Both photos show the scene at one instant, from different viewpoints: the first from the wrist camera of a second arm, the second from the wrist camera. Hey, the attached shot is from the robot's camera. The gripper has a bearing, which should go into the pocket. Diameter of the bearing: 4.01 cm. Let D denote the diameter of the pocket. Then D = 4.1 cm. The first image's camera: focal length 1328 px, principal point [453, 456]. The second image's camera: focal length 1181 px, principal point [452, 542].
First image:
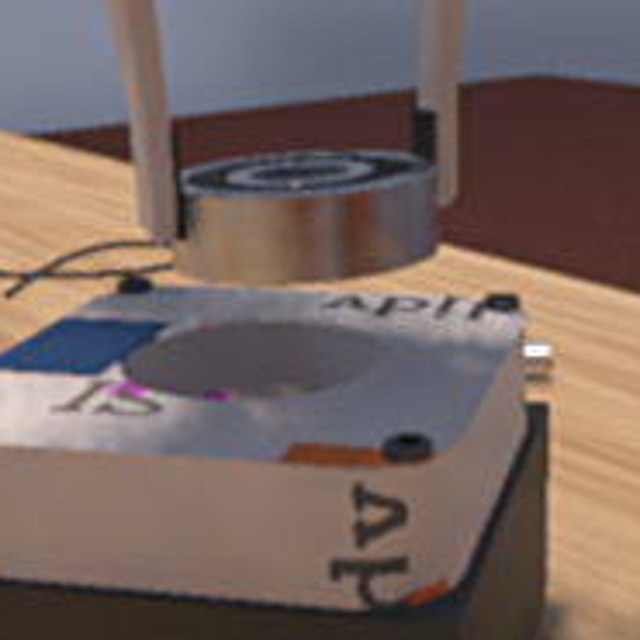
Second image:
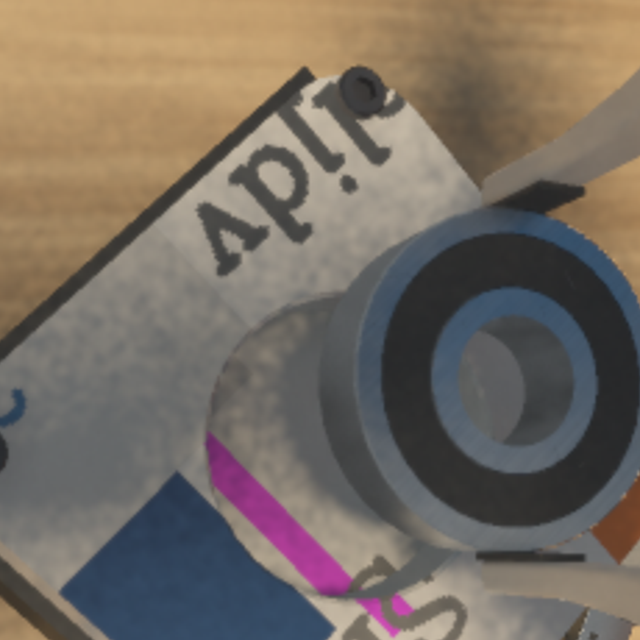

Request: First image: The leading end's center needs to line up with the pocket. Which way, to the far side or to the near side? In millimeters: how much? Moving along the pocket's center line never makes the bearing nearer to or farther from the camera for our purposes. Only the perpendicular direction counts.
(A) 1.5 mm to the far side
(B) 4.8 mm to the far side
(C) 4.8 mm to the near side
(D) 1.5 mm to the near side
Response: B
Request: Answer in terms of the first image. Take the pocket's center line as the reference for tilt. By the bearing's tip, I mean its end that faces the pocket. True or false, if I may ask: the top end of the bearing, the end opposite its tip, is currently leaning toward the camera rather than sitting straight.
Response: False
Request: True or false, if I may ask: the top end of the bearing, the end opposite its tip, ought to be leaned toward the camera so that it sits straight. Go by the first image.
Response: True
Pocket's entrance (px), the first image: [253, 354]
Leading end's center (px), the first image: [307, 254]
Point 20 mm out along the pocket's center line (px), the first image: [244, 229]
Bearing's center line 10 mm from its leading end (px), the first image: [301, 187]
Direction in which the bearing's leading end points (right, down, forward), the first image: [0.05, 0.93, 0.36]
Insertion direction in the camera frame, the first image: [0.01, 0.92, 0.38]
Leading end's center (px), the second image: [471, 390]
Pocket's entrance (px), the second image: [358, 448]
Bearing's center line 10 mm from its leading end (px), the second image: [508, 382]
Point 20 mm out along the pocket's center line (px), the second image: [423, 438]
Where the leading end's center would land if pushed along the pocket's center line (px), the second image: [413, 403]
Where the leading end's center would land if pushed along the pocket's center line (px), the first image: [313, 361]
